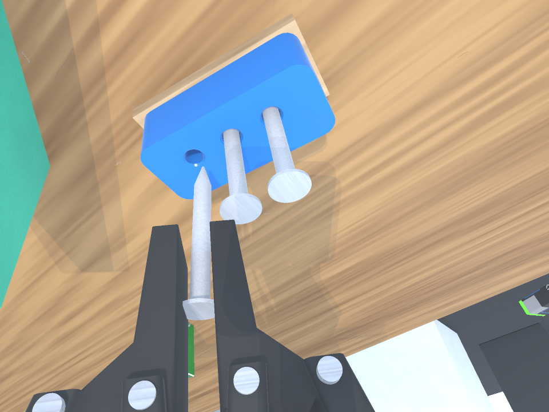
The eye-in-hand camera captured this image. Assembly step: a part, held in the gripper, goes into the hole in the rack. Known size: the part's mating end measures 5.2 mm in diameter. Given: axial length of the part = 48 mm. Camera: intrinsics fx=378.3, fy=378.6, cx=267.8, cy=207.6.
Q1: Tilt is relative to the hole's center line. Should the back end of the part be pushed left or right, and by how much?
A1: Right, 2.9°
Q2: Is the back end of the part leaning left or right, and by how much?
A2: Left, 2.9°
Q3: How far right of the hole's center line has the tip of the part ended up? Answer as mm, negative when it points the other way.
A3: 2.8
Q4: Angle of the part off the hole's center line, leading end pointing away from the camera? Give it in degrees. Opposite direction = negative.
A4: -5.2
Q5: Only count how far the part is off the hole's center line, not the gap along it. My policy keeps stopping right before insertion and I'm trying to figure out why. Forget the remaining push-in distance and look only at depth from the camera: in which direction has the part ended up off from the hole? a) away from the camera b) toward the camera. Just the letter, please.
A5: b
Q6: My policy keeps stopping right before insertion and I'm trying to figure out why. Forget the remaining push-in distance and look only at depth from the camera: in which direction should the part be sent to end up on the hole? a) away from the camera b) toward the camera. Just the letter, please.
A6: a
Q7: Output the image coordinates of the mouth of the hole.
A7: [194, 157]
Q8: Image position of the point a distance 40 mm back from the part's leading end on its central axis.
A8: [200, 282]
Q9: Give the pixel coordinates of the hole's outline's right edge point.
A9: [203, 157]
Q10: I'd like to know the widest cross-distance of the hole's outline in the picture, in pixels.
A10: 19 px
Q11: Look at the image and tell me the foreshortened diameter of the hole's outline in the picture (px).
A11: 14 px
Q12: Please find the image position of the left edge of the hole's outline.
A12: [184, 158]
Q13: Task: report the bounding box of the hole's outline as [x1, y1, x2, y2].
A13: [184, 150, 203, 165]
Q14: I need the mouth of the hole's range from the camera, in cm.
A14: 13.0 cm
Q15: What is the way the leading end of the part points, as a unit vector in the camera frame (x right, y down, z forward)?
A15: [-0.08, -0.80, 0.59]
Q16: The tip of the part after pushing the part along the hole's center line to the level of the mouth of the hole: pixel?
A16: [202, 153]
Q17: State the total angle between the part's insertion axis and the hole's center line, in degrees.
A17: 5.9°
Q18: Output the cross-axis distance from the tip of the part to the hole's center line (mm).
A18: 3.4 mm
